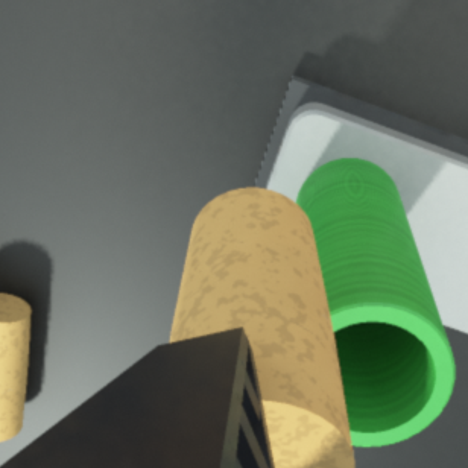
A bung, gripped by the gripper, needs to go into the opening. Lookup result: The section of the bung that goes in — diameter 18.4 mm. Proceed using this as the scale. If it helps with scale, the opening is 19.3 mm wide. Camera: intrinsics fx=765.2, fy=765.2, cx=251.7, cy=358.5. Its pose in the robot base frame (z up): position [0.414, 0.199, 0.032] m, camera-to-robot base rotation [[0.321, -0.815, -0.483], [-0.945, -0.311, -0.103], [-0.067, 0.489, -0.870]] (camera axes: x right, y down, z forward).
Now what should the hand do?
Swing the bung's tail end 3° to the left and 13° toward the viewer, pivoting on its tip. Shift the bung 16 mm to the right and 23 mm away from the viewer. Then guide it straight in.

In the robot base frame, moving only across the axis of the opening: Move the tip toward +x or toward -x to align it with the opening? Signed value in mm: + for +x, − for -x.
-15

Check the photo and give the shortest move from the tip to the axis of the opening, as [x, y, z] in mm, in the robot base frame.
[-15.1, -23.5, 0.0]

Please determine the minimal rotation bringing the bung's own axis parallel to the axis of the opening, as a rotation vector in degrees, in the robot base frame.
[-8, 11, 0]

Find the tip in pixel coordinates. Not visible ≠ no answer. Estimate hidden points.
(252, 242)

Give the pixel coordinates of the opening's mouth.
(369, 379)

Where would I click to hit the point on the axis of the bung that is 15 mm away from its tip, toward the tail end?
(252, 312)

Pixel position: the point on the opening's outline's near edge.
(371, 321)

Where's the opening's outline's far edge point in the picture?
(368, 433)

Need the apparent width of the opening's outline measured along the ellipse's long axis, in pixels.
131 px

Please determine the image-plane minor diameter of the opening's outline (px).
111 px

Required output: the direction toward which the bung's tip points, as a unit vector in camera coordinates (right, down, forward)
[0.00, -0.67, 0.74]

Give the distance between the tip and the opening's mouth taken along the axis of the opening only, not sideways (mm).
2 mm

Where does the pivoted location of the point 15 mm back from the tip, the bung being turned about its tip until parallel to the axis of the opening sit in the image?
(243, 288)

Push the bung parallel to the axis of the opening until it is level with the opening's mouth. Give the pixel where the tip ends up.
(253, 236)

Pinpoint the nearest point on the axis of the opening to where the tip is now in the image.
(370, 386)
